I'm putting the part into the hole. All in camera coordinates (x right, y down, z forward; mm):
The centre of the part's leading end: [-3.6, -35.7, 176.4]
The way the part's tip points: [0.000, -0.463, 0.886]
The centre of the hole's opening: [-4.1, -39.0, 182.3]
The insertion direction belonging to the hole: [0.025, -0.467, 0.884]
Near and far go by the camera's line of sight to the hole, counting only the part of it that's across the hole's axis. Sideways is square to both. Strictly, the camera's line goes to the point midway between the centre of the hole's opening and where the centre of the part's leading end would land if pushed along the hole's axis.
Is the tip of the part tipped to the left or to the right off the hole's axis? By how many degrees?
left, 1°
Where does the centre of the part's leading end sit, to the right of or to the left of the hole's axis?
right
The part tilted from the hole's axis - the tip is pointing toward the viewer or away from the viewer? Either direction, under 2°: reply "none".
none
